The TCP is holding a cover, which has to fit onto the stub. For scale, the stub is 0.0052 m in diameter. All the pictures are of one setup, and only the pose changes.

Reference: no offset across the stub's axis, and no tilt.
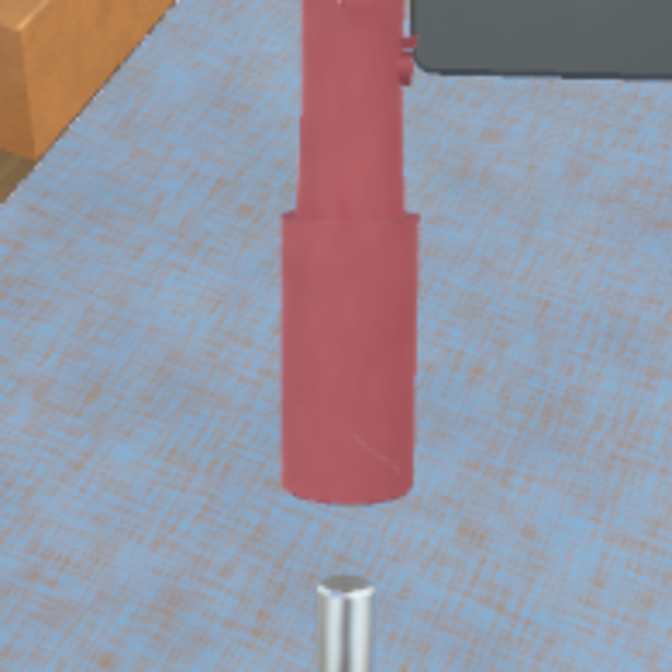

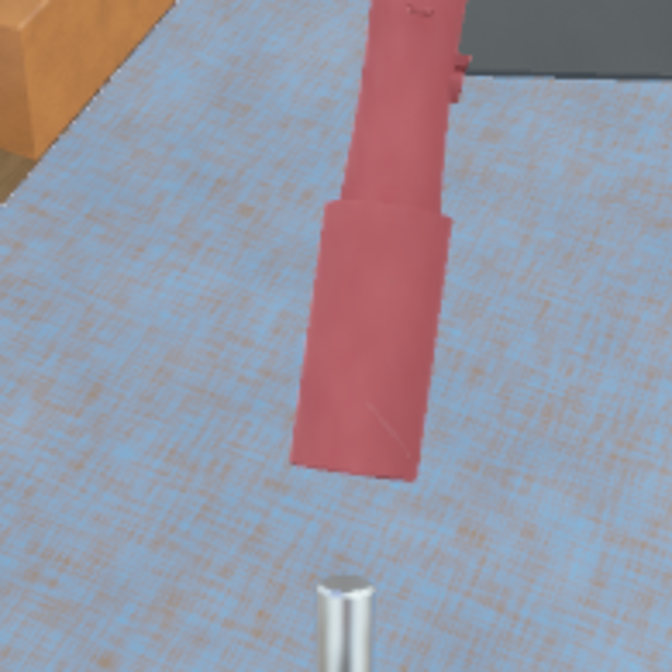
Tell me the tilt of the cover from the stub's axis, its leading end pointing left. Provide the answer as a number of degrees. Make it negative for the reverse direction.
7
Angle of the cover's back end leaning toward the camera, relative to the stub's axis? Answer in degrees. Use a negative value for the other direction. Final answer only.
-15
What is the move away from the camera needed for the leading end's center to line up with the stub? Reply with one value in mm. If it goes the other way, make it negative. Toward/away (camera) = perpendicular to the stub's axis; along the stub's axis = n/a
-4
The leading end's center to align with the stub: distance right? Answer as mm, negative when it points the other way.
0
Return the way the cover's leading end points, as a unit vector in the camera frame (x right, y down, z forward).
[-0.14, 0.99, -0.03]

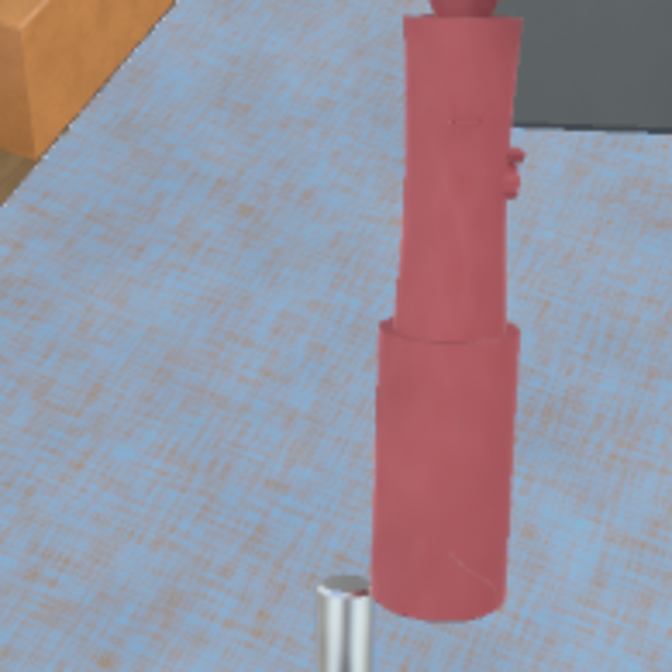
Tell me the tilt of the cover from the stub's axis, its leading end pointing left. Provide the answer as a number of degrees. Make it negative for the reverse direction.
1
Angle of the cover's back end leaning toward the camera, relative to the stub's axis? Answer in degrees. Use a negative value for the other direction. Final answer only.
2
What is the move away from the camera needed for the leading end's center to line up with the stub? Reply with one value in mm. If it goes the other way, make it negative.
3
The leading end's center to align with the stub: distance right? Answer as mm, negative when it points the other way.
-8
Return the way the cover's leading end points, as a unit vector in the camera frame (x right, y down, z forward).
[-0.01, 0.97, 0.26]

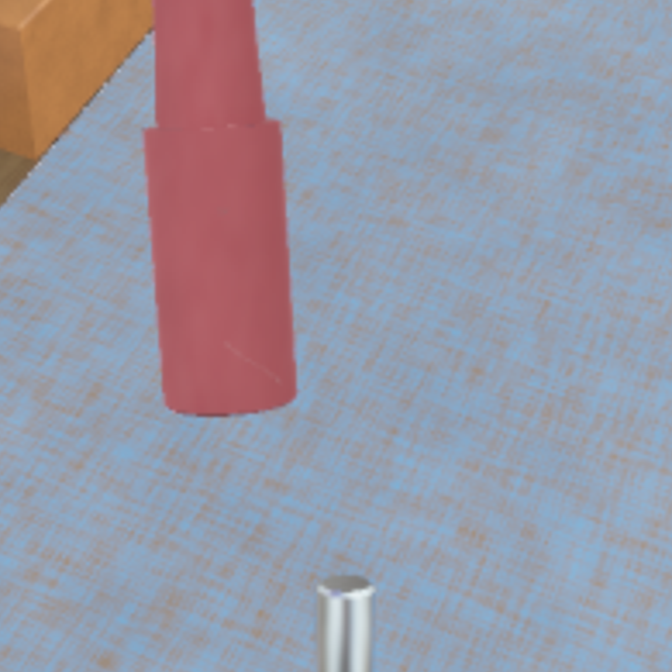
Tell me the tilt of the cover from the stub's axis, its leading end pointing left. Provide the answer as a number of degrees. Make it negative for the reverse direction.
-4
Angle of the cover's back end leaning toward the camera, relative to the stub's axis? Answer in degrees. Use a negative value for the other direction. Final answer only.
-1
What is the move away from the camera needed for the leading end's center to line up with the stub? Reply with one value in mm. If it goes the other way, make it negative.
0
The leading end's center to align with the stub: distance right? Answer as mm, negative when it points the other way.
10
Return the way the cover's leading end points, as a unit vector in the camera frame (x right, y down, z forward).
[0.06, 0.98, 0.20]

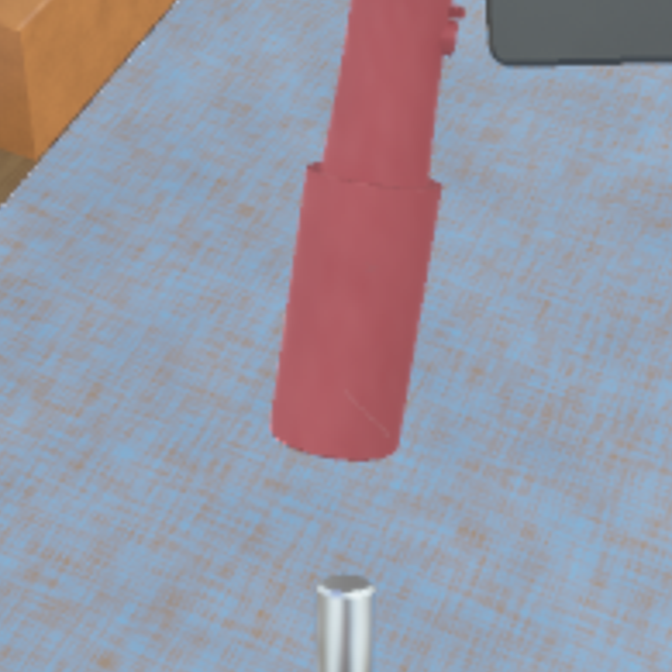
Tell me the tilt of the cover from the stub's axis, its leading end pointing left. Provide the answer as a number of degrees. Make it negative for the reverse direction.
8
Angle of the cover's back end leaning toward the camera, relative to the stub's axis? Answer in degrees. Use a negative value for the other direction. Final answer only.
3
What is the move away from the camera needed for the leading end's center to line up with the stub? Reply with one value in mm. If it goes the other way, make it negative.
-3
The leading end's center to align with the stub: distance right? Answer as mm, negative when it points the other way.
1
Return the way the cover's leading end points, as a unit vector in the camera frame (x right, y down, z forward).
[-0.13, 0.95, 0.28]

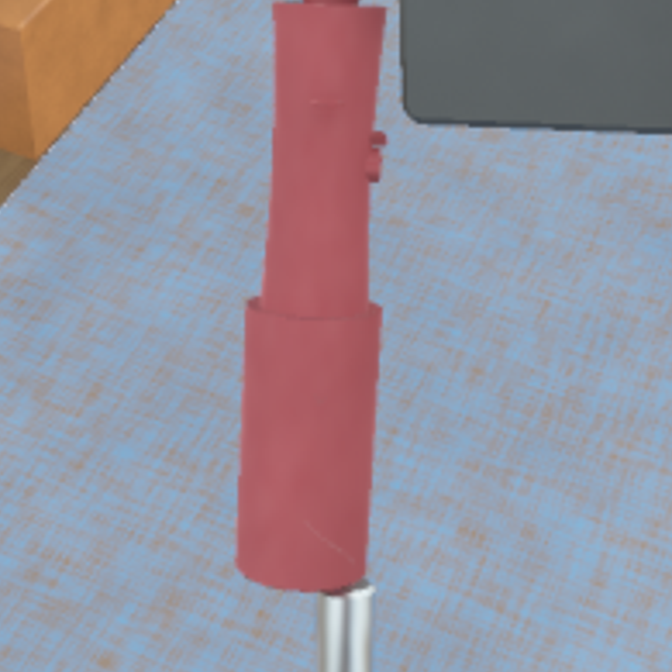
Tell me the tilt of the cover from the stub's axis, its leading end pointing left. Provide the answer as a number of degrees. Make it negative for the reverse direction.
3
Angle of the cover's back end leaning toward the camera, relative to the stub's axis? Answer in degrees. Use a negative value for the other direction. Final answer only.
1
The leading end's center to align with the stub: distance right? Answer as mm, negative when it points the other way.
4
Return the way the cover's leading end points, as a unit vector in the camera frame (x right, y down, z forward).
[-0.04, 0.97, 0.25]

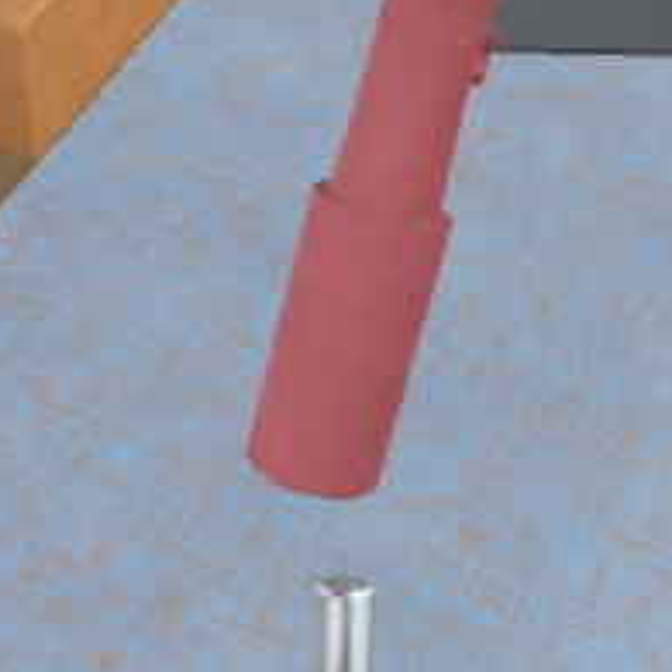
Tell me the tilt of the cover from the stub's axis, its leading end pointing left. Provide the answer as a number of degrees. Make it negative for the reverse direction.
14
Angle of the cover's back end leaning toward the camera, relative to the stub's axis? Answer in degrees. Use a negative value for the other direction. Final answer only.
6
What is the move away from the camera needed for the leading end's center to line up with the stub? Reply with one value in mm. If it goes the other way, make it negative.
4
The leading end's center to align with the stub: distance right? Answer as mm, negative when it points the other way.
3
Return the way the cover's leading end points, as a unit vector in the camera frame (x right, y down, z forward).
[-0.23, 0.91, 0.33]

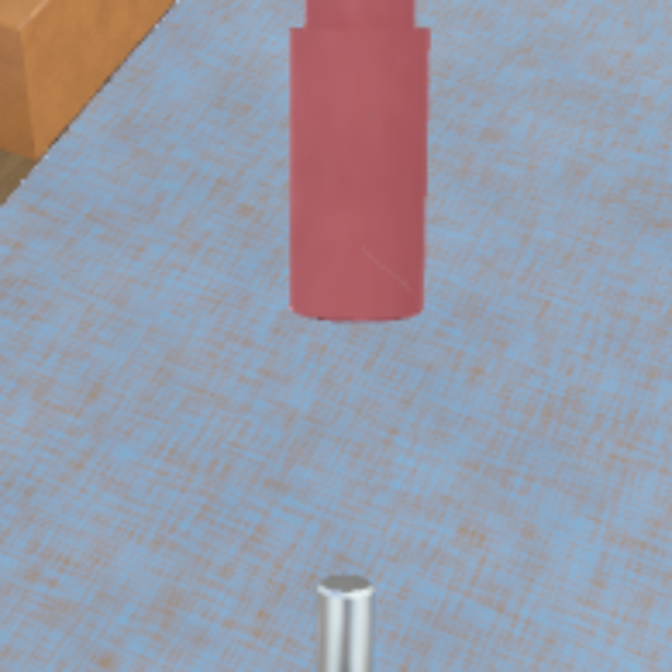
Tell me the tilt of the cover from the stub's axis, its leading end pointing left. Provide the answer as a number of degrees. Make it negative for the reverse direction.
0
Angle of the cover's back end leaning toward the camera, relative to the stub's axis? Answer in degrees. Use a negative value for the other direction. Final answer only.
0
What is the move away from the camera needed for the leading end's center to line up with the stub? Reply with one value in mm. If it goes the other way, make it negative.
-2
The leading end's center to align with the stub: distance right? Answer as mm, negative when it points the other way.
-1
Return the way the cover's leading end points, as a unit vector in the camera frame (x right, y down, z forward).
[0.00, 0.97, 0.23]
